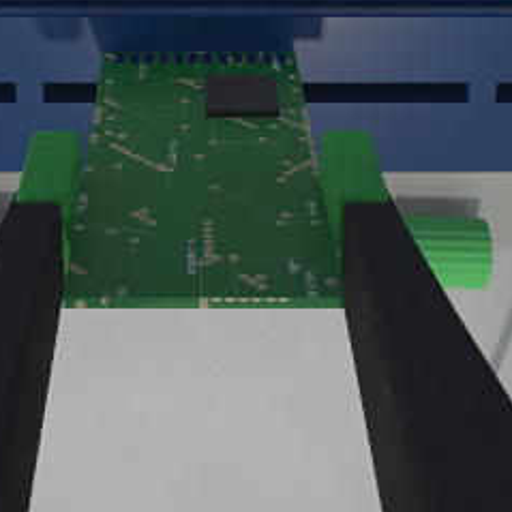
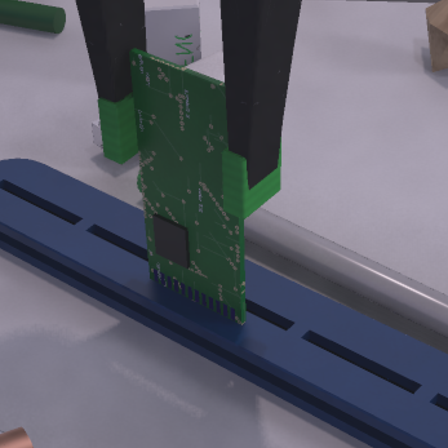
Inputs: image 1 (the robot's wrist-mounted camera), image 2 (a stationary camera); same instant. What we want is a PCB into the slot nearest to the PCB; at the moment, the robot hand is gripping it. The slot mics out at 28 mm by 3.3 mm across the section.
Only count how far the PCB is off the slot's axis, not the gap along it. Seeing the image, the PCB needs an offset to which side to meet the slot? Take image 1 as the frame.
The left

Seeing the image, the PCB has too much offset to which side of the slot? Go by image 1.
The right

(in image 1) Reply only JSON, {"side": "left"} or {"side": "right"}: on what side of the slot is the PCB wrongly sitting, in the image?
{"side": "right"}

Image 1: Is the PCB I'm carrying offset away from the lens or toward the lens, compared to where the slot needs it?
It's offset toward the lens.

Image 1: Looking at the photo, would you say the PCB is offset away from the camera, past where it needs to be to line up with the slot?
No
